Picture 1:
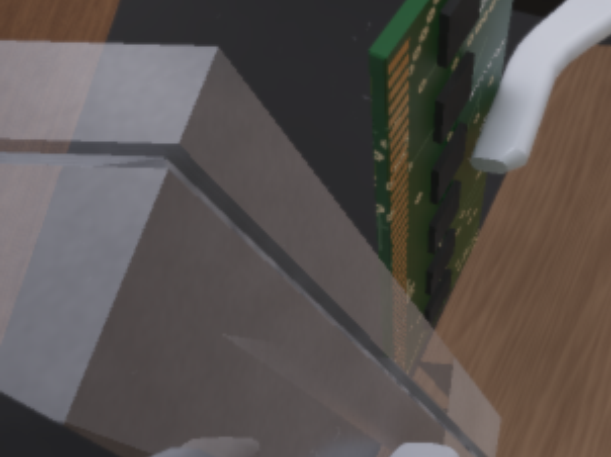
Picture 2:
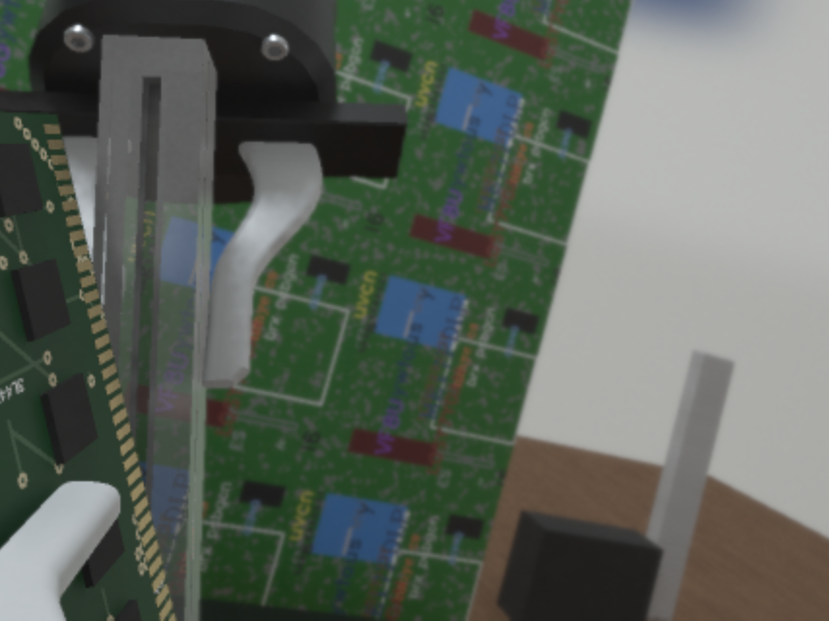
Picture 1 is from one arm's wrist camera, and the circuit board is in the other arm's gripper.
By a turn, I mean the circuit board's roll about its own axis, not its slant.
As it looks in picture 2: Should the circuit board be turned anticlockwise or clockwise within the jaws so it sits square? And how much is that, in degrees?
Clockwise, 14°
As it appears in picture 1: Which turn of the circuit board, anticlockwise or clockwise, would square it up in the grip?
Anticlockwise
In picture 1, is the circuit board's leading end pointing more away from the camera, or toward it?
Toward
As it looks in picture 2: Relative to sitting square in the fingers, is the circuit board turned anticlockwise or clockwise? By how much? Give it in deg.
Anticlockwise, 14°
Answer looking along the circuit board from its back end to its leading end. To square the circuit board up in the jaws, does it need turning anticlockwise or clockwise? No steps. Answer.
Clockwise
